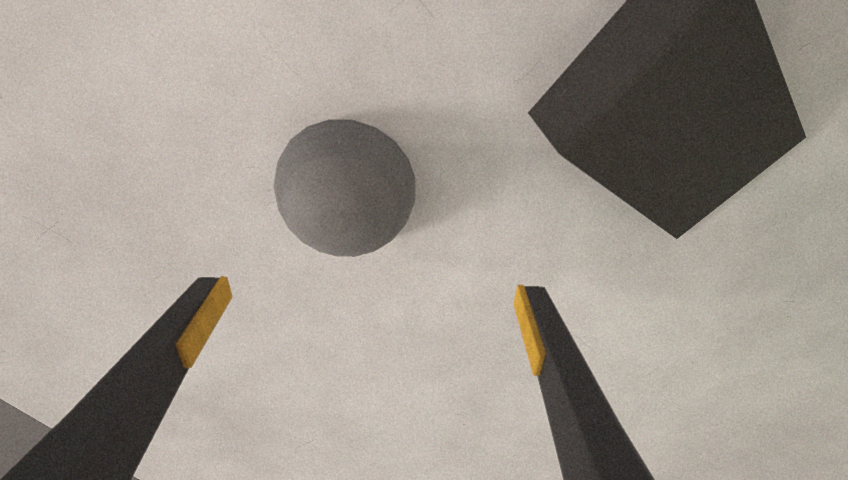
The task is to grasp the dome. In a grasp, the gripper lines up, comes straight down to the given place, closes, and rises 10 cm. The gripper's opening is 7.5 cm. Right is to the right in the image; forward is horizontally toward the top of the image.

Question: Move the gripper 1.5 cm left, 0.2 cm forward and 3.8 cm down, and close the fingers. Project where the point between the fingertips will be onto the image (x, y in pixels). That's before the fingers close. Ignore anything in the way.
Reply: (339, 213)

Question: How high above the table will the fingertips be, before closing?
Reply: 1.8 cm

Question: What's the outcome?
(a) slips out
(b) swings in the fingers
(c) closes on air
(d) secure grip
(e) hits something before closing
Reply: a
